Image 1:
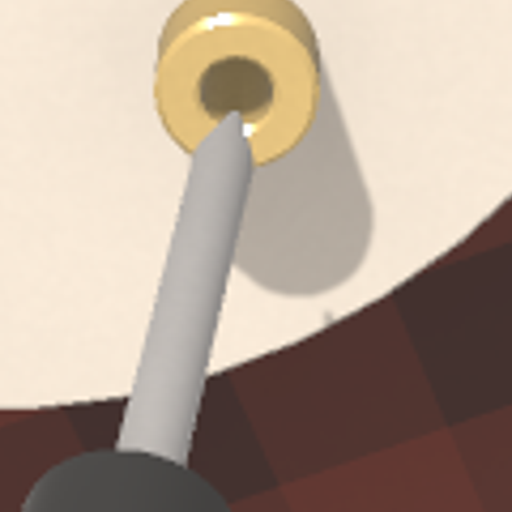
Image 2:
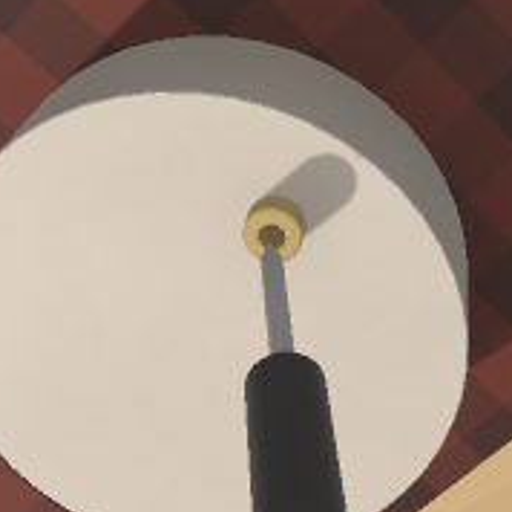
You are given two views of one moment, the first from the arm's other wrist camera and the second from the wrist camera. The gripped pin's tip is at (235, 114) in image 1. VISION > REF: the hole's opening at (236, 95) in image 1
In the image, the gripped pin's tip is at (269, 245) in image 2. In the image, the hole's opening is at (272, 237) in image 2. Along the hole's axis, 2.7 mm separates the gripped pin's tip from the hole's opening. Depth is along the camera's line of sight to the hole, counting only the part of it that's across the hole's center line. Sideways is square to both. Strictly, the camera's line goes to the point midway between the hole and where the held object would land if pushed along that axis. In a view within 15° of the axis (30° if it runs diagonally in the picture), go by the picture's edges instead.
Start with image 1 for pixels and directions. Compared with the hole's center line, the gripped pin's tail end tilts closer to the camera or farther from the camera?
Farther
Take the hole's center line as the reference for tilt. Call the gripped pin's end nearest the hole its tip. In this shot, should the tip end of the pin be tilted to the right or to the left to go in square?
It should be tilted to the left.
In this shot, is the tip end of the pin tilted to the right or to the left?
It's tilted to the right.
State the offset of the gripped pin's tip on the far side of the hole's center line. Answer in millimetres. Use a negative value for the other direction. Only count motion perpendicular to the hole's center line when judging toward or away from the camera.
0
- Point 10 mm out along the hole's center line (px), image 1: (233, 165)
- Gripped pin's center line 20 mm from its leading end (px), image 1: (186, 314)
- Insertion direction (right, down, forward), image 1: [0.00, -0.53, 0.85]
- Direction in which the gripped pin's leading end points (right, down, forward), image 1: [0.11, -0.64, 0.76]
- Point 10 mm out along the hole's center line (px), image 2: (263, 265)
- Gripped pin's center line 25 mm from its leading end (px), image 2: (279, 330)
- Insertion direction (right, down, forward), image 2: [0.00, -0.53, 0.85]
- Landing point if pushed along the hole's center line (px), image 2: (272, 237)
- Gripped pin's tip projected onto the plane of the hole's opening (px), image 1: (236, 95)
